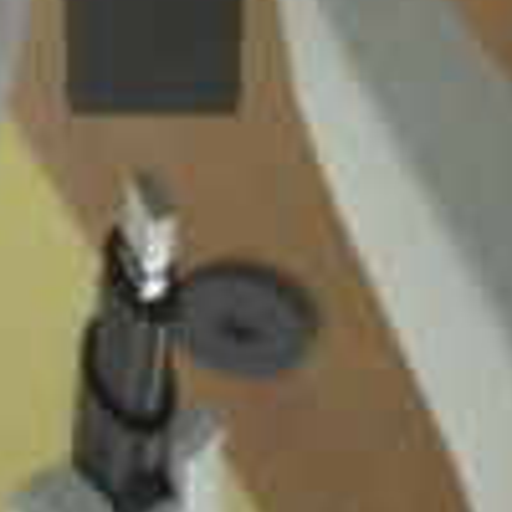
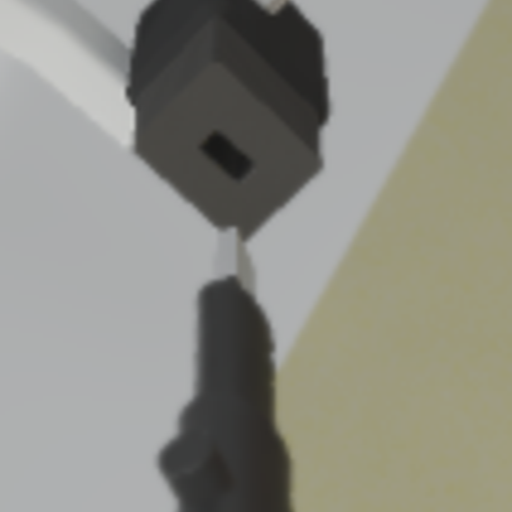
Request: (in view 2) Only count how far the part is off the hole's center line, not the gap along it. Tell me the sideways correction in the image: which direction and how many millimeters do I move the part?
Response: Left, 0.9 mm
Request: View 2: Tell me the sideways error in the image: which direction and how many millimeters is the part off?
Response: Right, 0.9 mm
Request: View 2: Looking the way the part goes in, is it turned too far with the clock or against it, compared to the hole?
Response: With it
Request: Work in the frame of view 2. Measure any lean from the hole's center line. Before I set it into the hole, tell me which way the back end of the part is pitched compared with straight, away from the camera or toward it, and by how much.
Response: Away from the camera by 7.1°
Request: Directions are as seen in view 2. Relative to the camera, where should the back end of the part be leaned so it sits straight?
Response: Toward the camera
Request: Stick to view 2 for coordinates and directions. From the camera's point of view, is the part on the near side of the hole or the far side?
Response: The far side.
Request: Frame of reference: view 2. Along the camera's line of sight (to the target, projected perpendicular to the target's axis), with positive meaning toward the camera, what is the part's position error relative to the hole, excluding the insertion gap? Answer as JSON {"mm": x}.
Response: {"mm": -0.9}
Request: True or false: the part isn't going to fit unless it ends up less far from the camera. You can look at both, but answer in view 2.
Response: True
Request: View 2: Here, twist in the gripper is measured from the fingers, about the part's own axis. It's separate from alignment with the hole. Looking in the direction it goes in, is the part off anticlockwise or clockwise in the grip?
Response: anticlockwise
